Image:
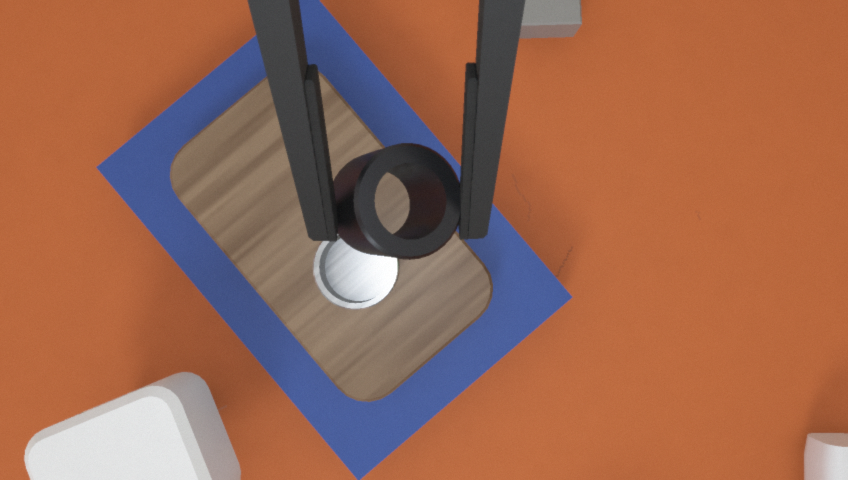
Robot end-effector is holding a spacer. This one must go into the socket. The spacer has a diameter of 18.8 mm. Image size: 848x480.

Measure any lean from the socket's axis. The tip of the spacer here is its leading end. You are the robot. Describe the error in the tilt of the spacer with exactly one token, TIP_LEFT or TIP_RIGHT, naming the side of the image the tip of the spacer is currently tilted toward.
TIP_LEFT

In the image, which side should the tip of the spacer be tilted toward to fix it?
Right

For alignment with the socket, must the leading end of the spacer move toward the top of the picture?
no

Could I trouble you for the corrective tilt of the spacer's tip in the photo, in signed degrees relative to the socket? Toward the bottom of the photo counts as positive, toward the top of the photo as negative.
+3°

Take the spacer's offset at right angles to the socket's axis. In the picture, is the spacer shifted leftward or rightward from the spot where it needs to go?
It's shifted rightward.
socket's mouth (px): (355, 266)
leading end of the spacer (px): (378, 204)
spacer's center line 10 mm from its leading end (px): (396, 202)
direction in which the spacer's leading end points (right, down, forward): [-0.37, -0.02, 0.93]

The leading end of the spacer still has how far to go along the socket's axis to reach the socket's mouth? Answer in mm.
Can't tell exactly from nearly end-on: about 41 to 60 mm. A side view would settle it.
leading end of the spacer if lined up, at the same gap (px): (326, 267)
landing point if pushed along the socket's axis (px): (391, 223)
